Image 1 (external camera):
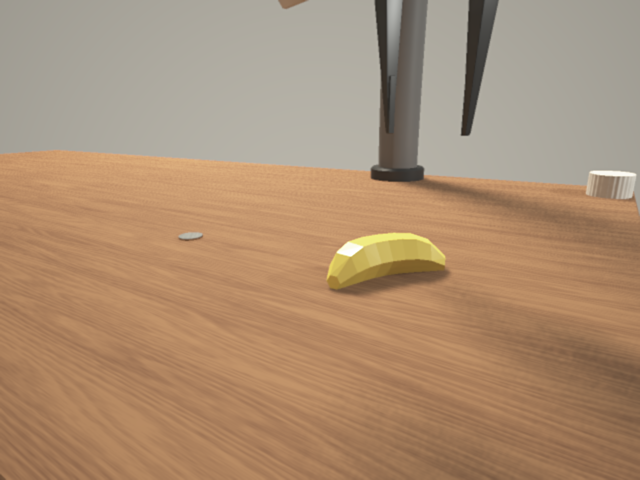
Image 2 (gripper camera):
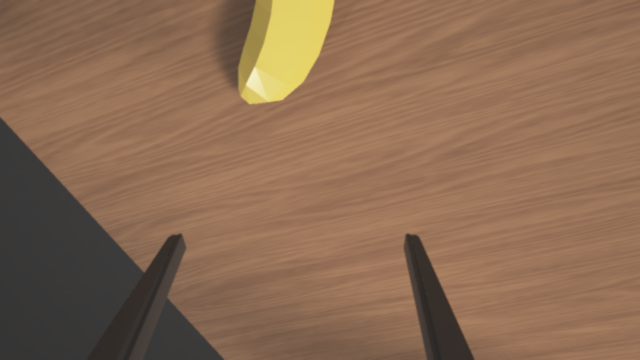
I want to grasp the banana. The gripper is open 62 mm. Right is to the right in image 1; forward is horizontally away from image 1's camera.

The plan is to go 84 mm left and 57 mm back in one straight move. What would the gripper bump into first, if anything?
Nothing
